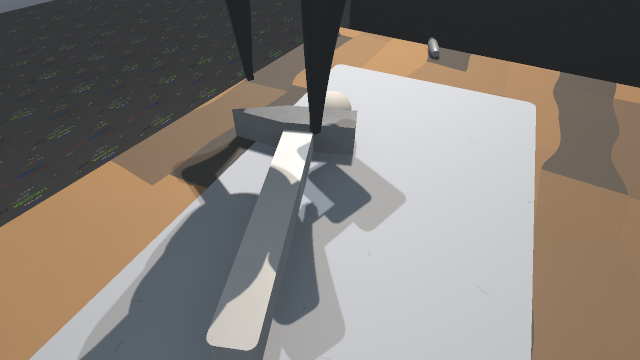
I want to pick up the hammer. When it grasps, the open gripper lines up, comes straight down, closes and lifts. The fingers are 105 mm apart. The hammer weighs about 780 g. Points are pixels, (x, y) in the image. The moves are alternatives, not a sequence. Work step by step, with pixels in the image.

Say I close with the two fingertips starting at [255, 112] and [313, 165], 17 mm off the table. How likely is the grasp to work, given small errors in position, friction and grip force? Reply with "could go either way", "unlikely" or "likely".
Way in: clear.
The fingers overlap it by 14 mm from their tips.
They meet a corner or a slope.
That's too steep for friction to hold.
Answer: unlikely

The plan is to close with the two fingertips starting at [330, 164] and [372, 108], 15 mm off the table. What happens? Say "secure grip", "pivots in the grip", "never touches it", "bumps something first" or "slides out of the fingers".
Way in: clear.
The fingers overlap it by 16 mm from their tips.
They meet a corner or a slope.
That's too steep for friction to hold.
Answer: slides out of the fingers
